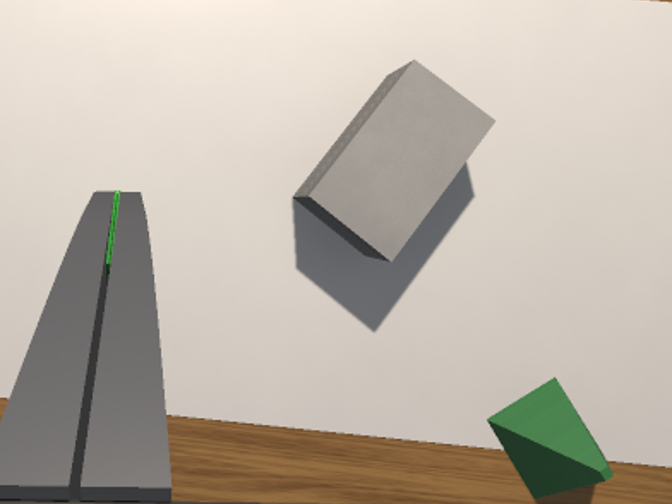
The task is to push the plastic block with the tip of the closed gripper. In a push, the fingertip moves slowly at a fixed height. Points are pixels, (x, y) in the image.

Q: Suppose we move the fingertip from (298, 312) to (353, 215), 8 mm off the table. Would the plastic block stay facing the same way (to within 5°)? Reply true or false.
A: true
